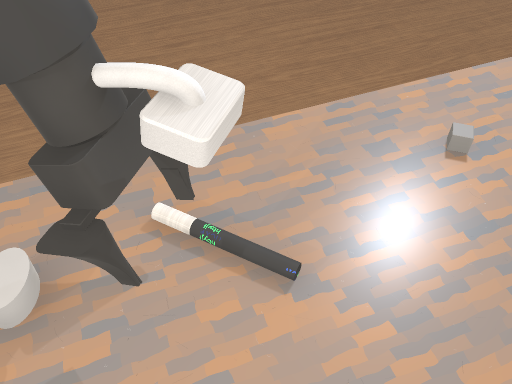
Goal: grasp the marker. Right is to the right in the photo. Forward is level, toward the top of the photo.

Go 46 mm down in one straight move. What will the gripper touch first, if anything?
The marker
